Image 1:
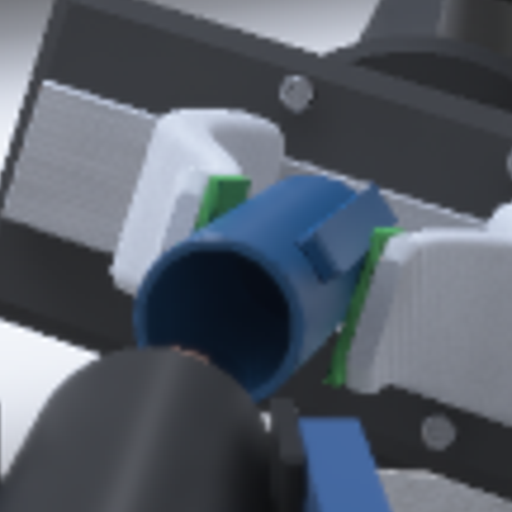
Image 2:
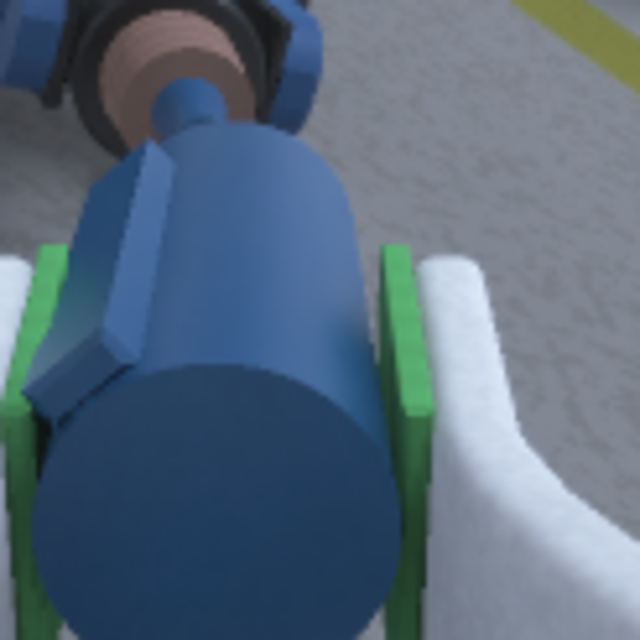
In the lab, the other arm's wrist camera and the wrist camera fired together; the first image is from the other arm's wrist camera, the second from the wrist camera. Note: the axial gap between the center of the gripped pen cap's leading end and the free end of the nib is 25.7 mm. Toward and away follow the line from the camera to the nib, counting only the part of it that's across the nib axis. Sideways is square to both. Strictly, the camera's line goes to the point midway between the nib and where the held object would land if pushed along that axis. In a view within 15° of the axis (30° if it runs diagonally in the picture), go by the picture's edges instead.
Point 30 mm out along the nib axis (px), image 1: [203, 312]
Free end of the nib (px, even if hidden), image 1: [176, 394]
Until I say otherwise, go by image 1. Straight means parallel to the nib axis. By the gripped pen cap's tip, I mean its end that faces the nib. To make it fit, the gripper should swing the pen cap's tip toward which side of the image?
Right
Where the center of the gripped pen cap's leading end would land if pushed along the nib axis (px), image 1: [196, 395]
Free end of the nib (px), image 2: [202, 139]
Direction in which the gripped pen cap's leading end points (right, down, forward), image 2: [0.00, -0.28, 0.96]
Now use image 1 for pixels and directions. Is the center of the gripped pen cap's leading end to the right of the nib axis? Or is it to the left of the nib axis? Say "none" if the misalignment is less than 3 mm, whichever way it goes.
none
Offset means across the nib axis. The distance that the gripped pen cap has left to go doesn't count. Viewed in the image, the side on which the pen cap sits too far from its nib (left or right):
Right
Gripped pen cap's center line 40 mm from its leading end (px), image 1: [304, 252]
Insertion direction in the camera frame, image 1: [-0.10, 0.14, -0.98]
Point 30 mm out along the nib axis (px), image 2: [267, 262]
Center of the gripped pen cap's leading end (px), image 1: [217, 323]
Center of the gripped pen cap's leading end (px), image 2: [233, 237]
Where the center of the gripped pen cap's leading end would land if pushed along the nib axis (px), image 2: [183, 136]
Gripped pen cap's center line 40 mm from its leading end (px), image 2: [218, 498]
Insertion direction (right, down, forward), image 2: [-0.18, -0.30, 0.94]
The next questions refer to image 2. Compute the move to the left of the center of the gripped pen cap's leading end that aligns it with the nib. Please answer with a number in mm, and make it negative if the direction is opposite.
-1.3
